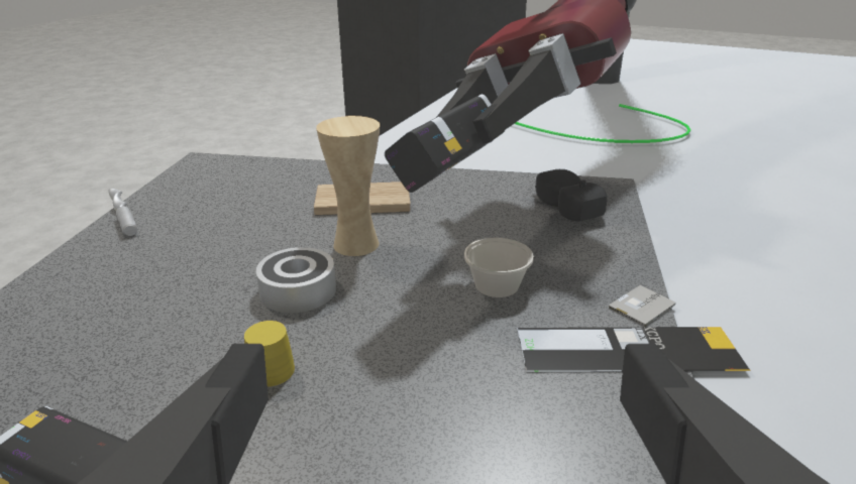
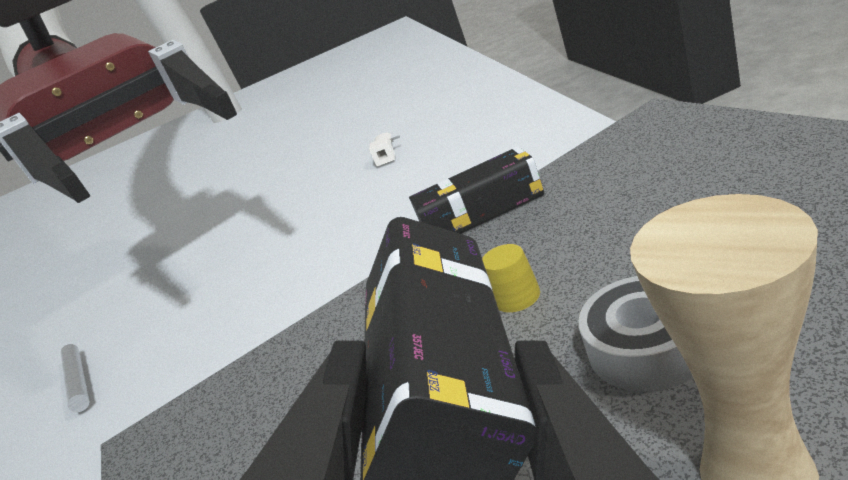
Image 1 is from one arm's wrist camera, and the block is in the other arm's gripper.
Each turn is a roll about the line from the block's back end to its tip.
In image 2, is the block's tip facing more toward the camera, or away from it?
Away
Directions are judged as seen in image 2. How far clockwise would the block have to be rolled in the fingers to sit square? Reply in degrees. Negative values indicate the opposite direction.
-20
